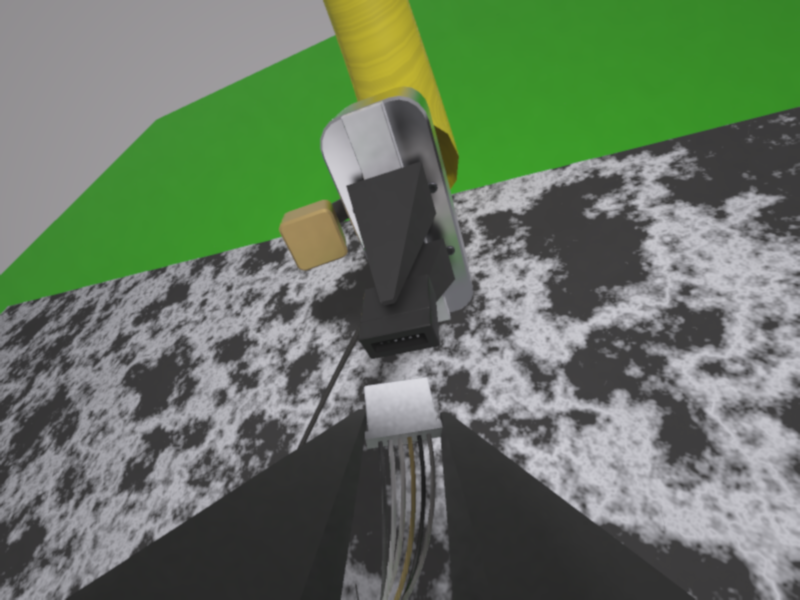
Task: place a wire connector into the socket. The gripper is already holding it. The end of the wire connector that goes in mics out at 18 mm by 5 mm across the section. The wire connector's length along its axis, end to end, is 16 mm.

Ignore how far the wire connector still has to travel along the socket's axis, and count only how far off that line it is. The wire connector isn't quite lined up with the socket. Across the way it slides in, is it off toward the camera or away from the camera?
toward
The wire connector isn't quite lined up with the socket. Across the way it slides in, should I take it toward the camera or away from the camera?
away
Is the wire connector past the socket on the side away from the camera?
No
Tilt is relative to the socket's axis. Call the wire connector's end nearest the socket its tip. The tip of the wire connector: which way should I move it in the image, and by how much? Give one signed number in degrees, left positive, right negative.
-9°
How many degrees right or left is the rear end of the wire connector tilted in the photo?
9° right.
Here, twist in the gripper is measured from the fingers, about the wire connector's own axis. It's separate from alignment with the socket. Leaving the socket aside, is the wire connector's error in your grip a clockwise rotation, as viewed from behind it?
No
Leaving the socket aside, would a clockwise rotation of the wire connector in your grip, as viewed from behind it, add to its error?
No
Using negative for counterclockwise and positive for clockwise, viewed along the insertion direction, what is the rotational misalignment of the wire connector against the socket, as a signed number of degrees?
+17°
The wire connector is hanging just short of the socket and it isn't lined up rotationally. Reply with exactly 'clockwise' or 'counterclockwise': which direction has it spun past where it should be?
clockwise
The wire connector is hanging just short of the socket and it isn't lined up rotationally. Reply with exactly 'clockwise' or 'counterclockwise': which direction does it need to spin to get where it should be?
counterclockwise
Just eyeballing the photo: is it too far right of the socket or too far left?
It's too far left.
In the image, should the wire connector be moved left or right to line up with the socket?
Right
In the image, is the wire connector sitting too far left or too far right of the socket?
Left
